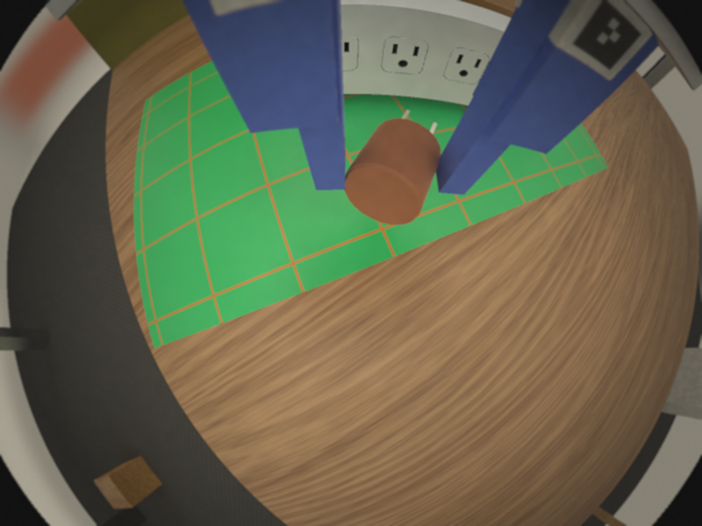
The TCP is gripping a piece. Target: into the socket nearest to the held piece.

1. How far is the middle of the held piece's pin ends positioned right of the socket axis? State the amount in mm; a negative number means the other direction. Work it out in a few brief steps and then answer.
Leading end at (416, 129), socket at (404, 56)
Gap along the axis ≈ 65.0 mm
Pushed straight in, it lands at (400, 54)
Its miss has a component of 3.3 px left
Scale that way ≈ 1.64 px/mm
Offset = 3.3 / 1.64 = 2.0 mm
Final answer: -2.0

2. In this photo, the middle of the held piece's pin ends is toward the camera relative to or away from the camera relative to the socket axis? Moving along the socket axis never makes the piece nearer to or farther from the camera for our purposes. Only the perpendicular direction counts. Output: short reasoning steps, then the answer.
Leading end at (416, 129), socket at (404, 56)
Gap along the axis ≈ 65.0 mm
Pushed straight in, it lands at (400, 54)
Its miss has a component of 2.6 px toward the camera
Scale that way ≈ 1.27 px/mm
Offset = 2.6 / 1.27 = 2.0 mm
Final answer: toward

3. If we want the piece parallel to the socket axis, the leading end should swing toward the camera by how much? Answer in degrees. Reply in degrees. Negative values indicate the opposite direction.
19

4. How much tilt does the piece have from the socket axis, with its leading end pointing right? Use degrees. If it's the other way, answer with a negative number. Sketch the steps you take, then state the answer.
Leading end at (416, 129)
30 mm back along its center line: (395, 170)
If it were straight, that would be at (424, 186)
The difference has a component of 26.4 px left
At about 2.55 px/mm, that's 26.4 / 2.55 = 10.4 mm
Its back end leans asin(10.4 / 30) = 20° that way, so its leading end points right
Final answer: 20

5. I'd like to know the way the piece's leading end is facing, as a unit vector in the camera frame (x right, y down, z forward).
[0.43, -0.84, 0.33]

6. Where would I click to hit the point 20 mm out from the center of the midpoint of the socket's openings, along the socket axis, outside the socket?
(408, 74)

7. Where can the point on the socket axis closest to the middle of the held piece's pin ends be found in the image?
(421, 131)
